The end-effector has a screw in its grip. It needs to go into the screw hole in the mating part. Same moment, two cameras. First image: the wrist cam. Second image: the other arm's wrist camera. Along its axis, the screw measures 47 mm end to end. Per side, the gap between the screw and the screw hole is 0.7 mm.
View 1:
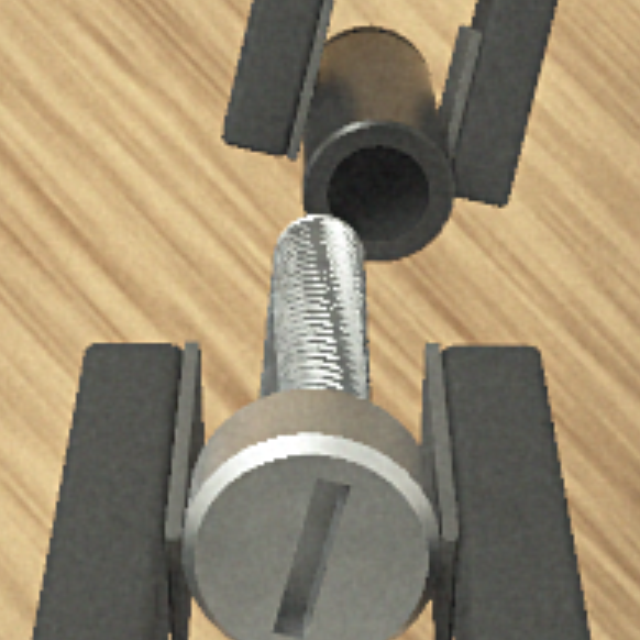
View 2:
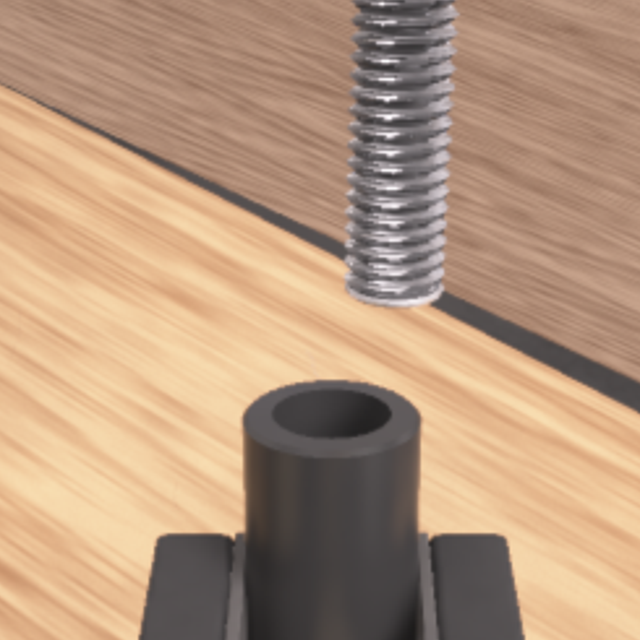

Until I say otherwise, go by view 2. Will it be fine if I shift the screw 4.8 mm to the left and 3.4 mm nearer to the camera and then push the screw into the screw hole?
No. Tilt the screw's back end 2 degrees further from the camera, pivoting on its tip. Then make that move, and slide it straight in.
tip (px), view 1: [318, 255]
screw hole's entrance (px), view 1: [378, 193]
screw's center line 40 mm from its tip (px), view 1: [312, 495]
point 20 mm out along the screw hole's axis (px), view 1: [388, 288]
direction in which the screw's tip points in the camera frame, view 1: [0.02, -0.24, 0.97]
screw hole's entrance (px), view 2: [331, 412]
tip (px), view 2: [393, 291]
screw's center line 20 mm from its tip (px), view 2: [403, 39]
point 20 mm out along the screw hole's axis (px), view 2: [331, 165]
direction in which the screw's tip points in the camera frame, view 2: [-0.02, 0.94, 0.34]
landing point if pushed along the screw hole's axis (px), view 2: [391, 396]
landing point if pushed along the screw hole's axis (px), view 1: [318, 214]

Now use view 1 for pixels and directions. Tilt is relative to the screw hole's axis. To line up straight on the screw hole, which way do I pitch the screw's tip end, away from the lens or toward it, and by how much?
Toward the lens, 2°

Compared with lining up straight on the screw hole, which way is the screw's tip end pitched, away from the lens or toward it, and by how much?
Away from the lens, 2°

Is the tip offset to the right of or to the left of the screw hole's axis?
left

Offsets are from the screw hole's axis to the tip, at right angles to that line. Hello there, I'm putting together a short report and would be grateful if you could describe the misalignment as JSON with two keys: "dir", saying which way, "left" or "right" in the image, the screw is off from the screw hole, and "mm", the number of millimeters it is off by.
{"dir": "left", "mm": 5.6}
